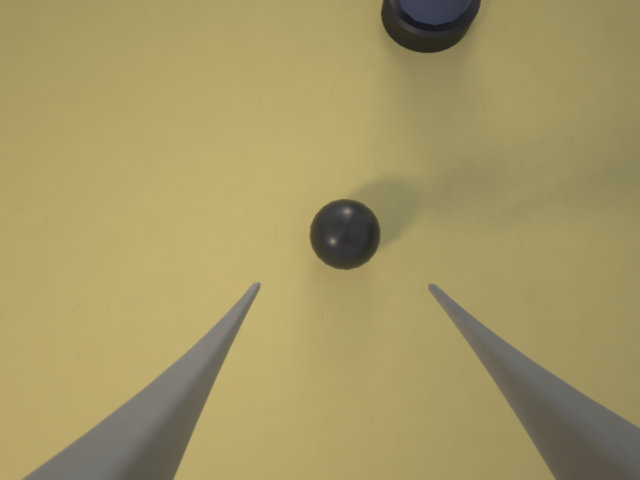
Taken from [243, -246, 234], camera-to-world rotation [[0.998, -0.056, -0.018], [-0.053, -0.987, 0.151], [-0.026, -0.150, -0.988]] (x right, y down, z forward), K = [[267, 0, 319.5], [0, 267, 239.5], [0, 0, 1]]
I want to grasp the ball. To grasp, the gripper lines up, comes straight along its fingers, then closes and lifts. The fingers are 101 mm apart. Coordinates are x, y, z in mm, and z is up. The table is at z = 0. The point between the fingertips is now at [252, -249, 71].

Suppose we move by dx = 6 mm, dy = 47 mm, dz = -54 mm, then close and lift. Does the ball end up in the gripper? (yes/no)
yes

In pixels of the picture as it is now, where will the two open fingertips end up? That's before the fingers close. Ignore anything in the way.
[282, 226] and [404, 227]

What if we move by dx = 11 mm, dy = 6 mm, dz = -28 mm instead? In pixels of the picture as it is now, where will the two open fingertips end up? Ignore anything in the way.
[285, 274] and [428, 275]

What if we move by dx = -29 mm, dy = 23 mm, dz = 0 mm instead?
[213, 250] and [376, 251]

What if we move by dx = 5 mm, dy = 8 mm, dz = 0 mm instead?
[268, 270] and [435, 272]

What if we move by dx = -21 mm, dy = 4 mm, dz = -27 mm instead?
[239, 281] and [382, 282]

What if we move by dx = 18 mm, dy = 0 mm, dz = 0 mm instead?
[290, 283] and [459, 285]

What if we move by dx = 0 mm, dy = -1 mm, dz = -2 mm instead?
[261, 287] and [427, 288]

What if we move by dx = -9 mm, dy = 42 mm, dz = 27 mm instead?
[229, 206] and [421, 206]

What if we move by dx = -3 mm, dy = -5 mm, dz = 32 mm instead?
[238, 297] and [449, 299]
